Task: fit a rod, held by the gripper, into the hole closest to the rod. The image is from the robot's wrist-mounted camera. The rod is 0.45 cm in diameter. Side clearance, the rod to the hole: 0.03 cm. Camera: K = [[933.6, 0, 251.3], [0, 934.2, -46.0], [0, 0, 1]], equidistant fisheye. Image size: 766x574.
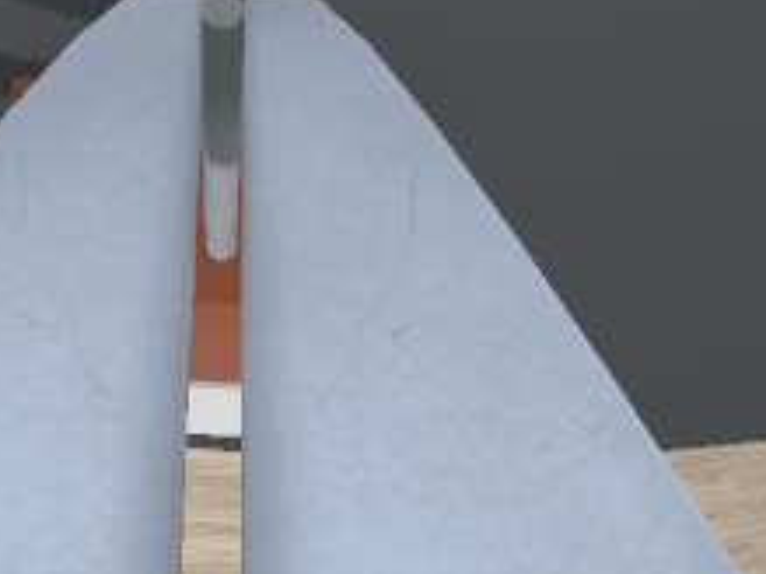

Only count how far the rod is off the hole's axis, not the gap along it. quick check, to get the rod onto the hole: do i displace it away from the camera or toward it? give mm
away from the camera, 2.5 mm
